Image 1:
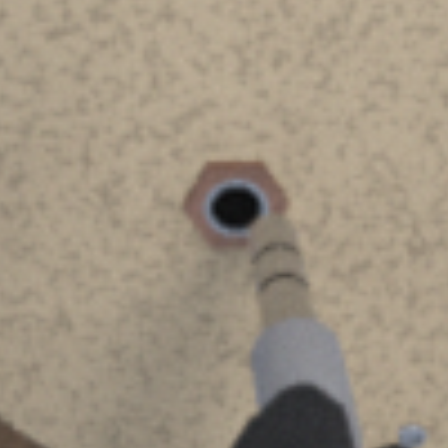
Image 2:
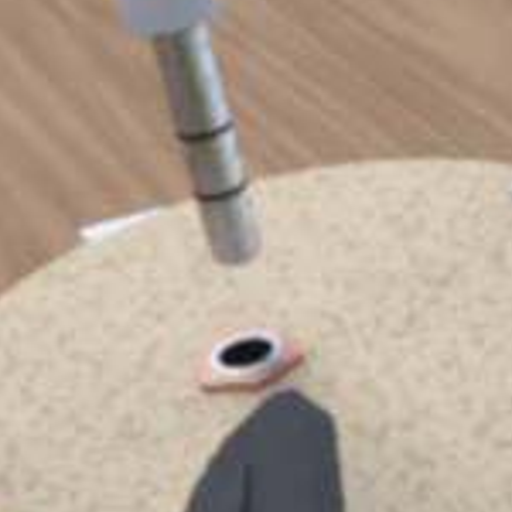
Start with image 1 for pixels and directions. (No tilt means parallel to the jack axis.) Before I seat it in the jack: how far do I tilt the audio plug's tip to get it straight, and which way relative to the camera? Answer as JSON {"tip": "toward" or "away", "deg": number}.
{"tip": "toward", "deg": 2}
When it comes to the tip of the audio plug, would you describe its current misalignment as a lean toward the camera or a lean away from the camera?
Away
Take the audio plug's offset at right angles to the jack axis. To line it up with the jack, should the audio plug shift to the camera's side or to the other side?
the other side
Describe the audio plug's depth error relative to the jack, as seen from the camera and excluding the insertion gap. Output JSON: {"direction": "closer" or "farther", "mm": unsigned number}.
{"direction": "closer", "mm": 2.0}
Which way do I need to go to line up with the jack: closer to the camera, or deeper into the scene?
Deeper into the scene.
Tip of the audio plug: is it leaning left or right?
Left.
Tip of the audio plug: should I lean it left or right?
Right.
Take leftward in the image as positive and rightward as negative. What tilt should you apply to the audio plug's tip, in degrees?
-3°
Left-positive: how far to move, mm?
4.4 mm
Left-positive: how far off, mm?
-4.4 mm
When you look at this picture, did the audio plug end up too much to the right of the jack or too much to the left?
right
